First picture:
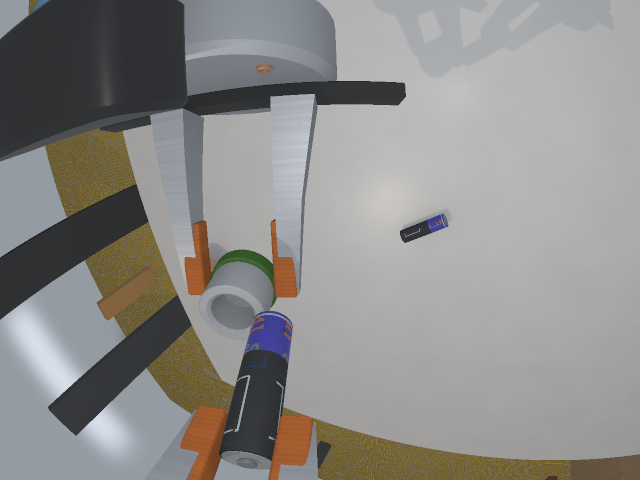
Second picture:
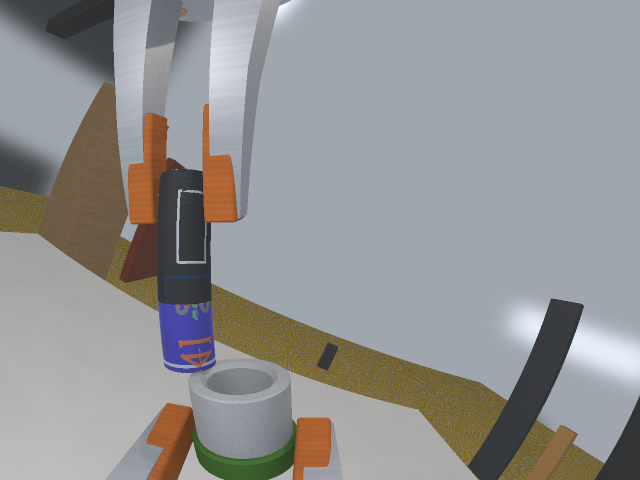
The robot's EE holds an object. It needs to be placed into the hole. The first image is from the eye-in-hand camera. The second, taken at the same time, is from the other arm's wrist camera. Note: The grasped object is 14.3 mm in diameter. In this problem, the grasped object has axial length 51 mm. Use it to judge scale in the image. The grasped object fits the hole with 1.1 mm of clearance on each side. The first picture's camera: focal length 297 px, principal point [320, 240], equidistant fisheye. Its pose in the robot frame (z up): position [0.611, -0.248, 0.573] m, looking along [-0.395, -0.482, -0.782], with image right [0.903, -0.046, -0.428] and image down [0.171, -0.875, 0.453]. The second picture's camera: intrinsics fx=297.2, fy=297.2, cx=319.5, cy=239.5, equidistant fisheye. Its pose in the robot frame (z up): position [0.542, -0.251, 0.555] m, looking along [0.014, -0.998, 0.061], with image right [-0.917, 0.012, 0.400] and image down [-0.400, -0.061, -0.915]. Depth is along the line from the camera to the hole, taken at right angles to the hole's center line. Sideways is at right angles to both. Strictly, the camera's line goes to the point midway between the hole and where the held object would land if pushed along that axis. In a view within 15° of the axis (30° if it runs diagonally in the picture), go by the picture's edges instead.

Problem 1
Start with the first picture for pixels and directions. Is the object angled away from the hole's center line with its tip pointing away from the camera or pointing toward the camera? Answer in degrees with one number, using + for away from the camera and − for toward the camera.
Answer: -1.9
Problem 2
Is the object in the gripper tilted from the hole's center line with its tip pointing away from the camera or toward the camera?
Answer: Toward
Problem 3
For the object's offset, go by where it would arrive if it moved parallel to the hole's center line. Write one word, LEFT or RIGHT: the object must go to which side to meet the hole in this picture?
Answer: LEFT
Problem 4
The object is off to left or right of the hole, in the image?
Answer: Right
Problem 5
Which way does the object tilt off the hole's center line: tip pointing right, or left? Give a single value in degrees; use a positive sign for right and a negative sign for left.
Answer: -1.5
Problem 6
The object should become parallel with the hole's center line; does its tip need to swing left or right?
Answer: Right
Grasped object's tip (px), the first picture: [272, 325]
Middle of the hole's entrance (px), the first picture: [231, 315]
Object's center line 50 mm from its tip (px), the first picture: [247, 461]
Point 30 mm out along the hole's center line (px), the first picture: [205, 381]
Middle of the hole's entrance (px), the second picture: [239, 376]
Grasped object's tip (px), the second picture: [190, 364]
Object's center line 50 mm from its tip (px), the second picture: [186, 175]
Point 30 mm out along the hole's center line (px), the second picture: [233, 254]
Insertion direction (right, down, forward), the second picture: [0.00, 1.00, -0.01]
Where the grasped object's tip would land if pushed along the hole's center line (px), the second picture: [190, 365]
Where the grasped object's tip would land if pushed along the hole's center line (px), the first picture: [273, 324]
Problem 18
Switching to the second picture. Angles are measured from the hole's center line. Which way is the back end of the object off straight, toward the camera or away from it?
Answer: Away from the camera, by 2.4°.
